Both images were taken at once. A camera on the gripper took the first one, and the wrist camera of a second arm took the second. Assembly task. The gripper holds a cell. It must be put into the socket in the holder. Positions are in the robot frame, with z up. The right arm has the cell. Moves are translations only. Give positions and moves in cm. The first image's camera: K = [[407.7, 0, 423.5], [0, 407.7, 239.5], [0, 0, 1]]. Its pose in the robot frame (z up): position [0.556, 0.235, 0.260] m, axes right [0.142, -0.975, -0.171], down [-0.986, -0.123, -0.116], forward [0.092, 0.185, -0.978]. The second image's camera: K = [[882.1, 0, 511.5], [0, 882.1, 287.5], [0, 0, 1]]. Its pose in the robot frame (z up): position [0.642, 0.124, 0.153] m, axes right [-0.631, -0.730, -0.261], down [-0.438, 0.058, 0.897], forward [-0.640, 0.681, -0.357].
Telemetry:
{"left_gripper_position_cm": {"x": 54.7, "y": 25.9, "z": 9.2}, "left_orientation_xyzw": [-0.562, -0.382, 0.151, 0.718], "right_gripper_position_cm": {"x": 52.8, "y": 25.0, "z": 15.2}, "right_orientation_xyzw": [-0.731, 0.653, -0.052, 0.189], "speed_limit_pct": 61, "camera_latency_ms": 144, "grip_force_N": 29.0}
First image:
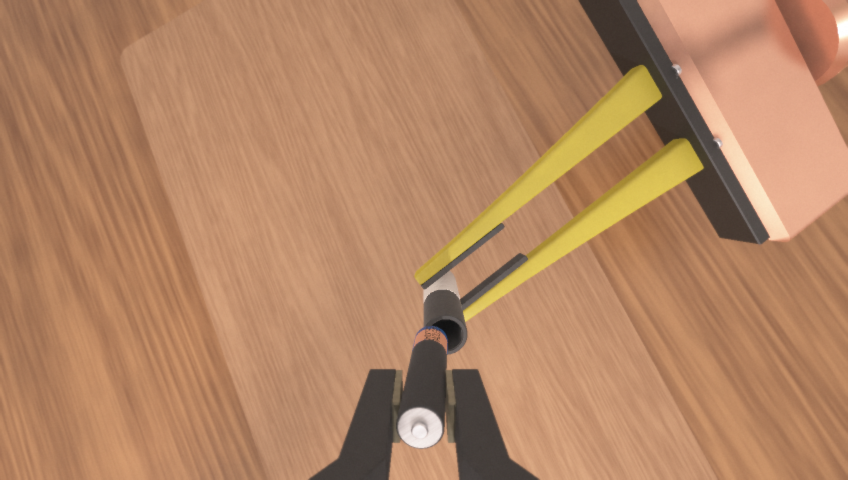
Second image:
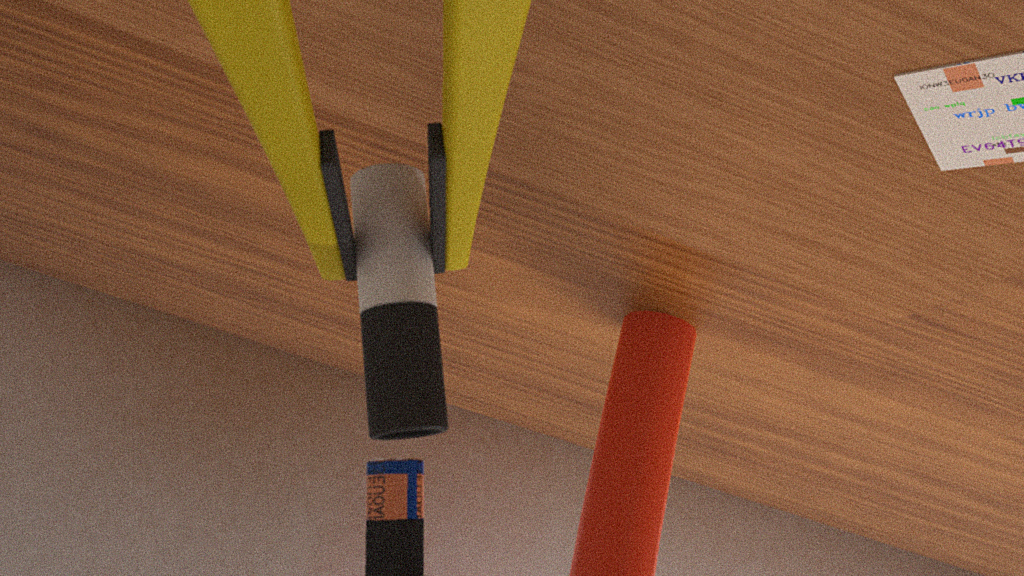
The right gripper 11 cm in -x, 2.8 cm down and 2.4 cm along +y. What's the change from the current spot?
{"x": -11.0, "y": 2.4, "z": -2.8}
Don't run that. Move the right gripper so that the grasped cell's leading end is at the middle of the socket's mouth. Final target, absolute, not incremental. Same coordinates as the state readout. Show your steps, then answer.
Now at {"x": 52.8, "y": 25.0, "z": 15.2}
Move by {"x": 0.2, "y": -0.4, "z": -0.5}
x: 52.8 + 0.2 = 53.0
y: 25.0 - 0.4 = 24.6
z: 15.2 - 0.5 = 14.7
Answer: {"x": 53.0, "y": 24.6, "z": 14.7}
